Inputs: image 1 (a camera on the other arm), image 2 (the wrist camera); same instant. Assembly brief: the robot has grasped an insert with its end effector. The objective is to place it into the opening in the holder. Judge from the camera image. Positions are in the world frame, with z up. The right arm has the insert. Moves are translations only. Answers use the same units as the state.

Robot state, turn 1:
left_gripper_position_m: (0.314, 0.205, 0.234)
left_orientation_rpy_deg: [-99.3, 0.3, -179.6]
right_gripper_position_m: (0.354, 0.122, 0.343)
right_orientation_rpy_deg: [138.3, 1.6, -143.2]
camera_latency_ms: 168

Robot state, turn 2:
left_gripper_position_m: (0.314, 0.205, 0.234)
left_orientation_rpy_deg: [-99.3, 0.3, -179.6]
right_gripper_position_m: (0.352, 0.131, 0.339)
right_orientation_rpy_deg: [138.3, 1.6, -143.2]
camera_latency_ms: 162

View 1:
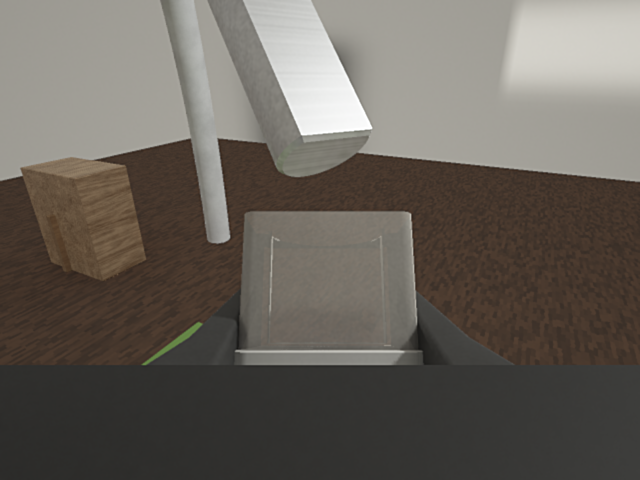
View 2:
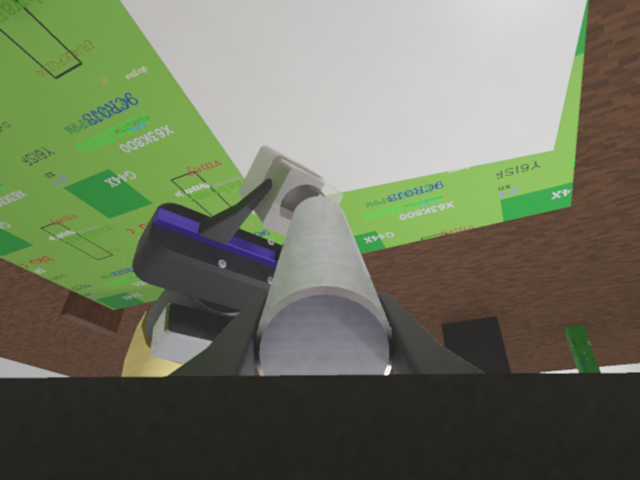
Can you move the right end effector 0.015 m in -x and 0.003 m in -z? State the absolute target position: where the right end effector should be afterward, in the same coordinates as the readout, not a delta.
(0.337, 0.131, 0.336)

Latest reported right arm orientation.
[138.3, 1.6, -143.2]

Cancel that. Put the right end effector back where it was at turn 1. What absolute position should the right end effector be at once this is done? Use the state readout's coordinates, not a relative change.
(0.354, 0.122, 0.343)
